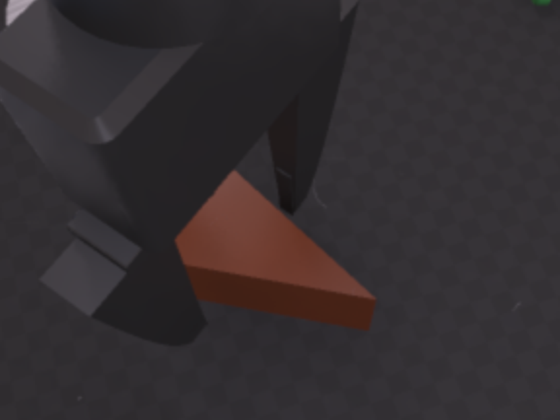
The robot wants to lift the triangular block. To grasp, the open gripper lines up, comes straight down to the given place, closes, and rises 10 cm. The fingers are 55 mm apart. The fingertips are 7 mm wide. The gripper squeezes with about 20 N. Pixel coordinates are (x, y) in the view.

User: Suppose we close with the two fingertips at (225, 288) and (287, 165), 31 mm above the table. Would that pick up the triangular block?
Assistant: Yes
